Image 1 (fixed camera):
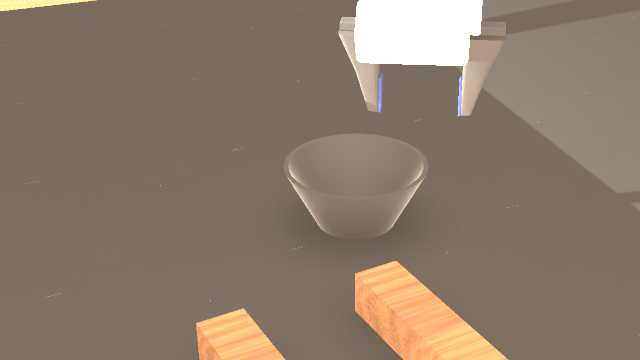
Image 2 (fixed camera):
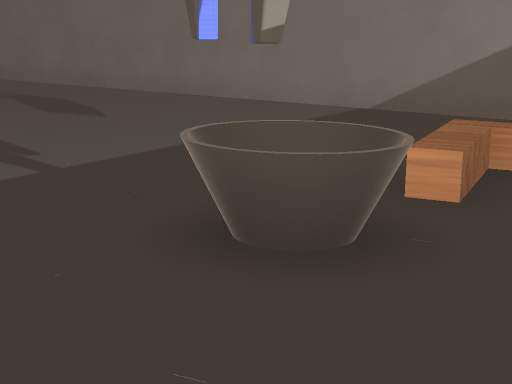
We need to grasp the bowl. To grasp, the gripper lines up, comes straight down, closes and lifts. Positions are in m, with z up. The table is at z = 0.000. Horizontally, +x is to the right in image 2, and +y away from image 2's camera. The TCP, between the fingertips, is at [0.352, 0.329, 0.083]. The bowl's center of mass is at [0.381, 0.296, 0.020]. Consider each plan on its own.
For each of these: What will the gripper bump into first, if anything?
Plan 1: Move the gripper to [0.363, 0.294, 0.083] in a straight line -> Nothing
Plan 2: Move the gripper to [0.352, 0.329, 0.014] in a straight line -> Nothing
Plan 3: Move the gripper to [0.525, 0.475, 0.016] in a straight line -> The U-shaped wooden part
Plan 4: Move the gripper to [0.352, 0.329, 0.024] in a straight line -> Nothing
